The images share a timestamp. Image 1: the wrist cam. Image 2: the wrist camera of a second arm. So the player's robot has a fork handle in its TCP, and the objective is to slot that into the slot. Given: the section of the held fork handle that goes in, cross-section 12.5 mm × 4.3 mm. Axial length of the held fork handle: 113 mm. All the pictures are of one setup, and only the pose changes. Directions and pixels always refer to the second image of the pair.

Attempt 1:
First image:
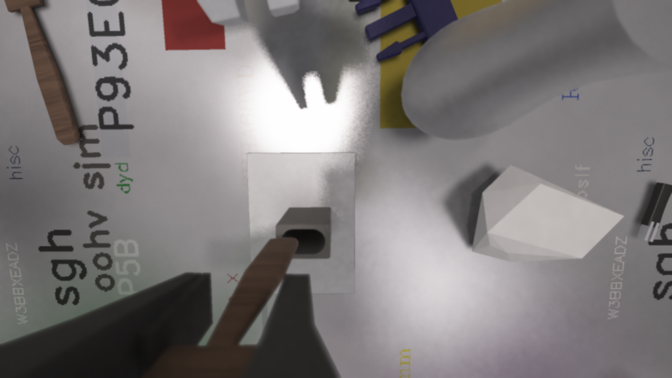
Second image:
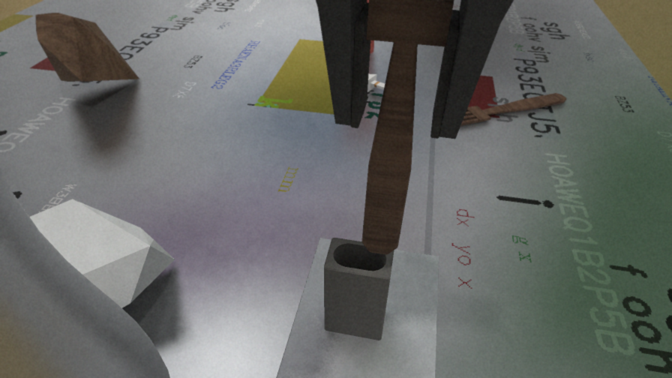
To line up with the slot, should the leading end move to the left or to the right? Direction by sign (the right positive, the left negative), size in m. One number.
-0.007

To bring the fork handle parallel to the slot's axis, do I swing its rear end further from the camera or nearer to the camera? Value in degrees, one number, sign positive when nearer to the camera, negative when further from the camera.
-1

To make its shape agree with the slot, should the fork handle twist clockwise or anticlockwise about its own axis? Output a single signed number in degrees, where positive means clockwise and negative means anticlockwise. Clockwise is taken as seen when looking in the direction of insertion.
+2
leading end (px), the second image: (379, 250)
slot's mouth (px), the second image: (359, 256)
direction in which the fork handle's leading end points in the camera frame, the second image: [-0.02, 0.75, 0.66]
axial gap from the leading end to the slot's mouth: 0.008 m

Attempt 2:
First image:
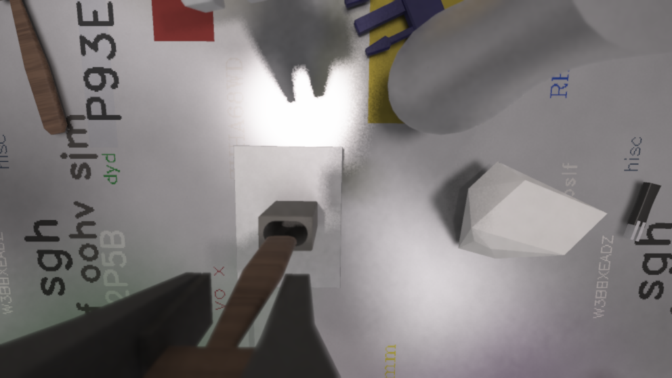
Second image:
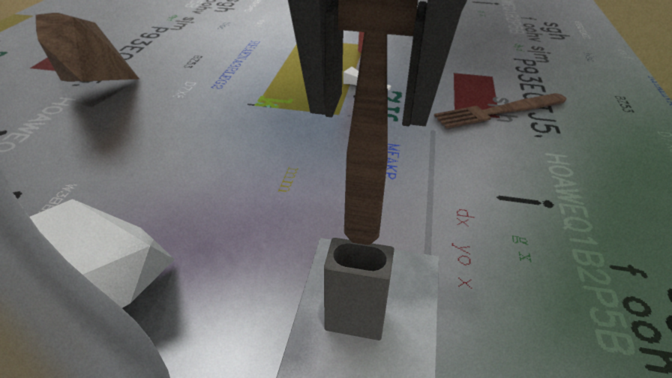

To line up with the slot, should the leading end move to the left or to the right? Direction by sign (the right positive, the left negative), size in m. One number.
0.000

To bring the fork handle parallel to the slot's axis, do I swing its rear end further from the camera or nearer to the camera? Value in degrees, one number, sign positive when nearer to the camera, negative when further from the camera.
0

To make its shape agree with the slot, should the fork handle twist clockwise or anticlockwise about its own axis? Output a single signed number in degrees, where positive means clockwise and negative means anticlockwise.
0
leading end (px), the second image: (360, 241)
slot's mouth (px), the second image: (359, 256)
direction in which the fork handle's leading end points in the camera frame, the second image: [-0.01, 0.76, 0.65]
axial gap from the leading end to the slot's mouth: 0.008 m

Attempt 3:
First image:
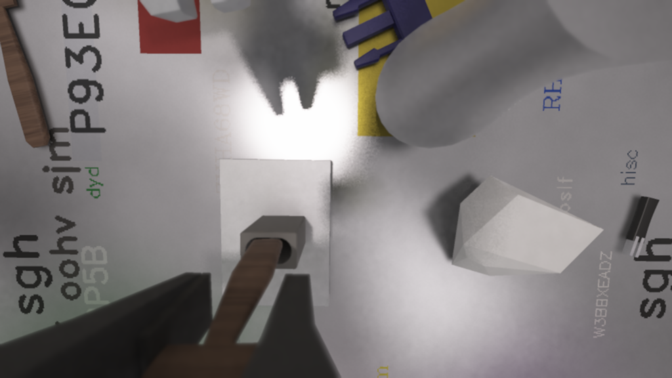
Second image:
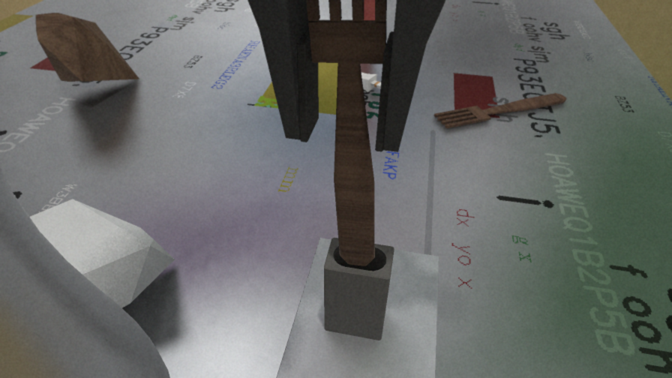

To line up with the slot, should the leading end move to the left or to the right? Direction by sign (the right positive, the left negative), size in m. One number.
+0.001

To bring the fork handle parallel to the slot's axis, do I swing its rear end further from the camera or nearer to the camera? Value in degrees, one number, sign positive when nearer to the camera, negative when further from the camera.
+1

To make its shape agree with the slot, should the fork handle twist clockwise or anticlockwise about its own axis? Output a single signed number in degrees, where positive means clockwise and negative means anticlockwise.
0
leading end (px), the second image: (357, 262)
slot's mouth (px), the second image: (359, 256)
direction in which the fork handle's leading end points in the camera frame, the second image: [0.06, 0.78, 0.63]
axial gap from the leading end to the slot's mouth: 0.002 m
